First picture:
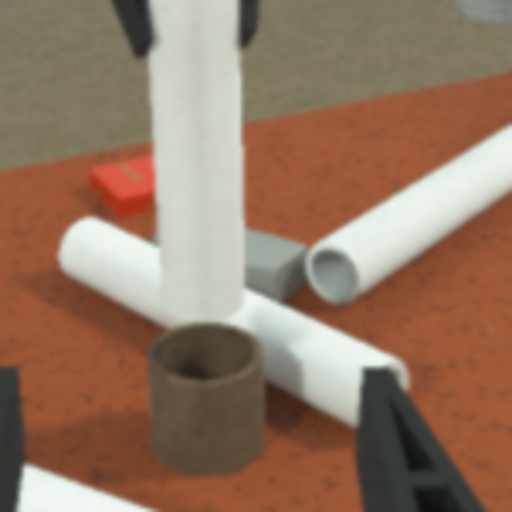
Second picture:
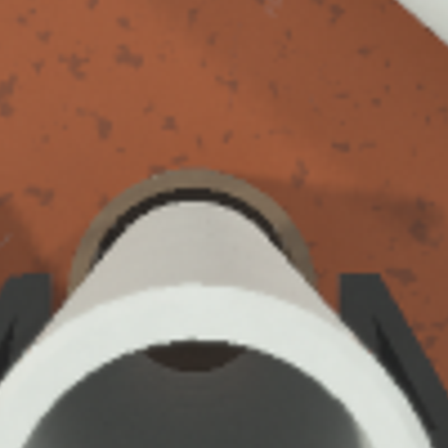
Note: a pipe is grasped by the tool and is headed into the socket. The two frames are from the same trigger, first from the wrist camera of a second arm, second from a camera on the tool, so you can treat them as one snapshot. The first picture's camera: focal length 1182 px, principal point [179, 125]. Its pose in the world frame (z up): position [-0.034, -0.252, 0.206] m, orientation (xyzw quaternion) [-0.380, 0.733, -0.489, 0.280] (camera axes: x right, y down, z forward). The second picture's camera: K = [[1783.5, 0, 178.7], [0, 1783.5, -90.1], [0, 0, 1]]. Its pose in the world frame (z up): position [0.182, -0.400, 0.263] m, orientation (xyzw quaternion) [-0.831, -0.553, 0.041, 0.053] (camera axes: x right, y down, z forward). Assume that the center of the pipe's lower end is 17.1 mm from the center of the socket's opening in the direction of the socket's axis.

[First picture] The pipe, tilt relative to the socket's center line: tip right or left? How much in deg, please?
0°
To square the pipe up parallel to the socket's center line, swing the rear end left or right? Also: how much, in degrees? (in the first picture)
0°
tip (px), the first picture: [203, 300]
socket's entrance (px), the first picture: [204, 352]
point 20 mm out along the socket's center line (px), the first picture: [202, 288]
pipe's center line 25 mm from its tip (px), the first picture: [200, 216]
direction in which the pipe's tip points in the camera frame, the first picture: [0.04, 0.93, 0.37]
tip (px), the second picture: [193, 296]
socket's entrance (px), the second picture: [192, 296]
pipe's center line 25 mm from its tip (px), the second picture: [193, 315]
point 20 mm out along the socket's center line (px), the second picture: [192, 310]
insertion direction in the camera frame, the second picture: [0.01, 0.13, 0.99]
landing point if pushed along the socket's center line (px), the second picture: [193, 285]
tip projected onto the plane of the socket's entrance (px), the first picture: [205, 354]
